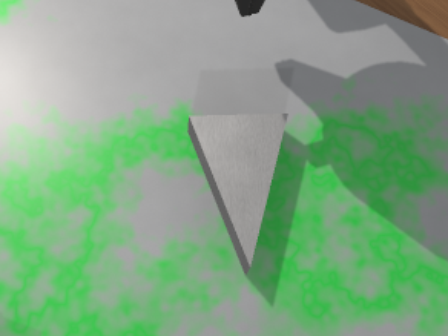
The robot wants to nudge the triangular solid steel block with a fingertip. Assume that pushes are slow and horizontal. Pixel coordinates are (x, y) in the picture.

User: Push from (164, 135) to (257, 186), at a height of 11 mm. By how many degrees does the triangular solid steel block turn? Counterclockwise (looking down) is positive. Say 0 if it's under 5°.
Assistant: 0
